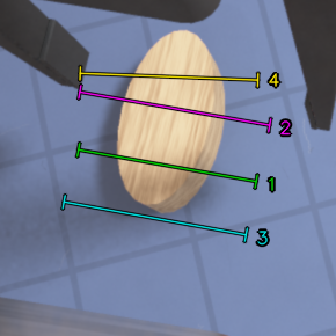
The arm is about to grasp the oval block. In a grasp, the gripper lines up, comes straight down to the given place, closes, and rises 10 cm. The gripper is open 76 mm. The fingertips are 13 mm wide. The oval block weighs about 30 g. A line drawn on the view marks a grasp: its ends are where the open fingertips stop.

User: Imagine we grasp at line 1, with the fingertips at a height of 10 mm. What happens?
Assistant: It's held firmly, and lifts cleanly.
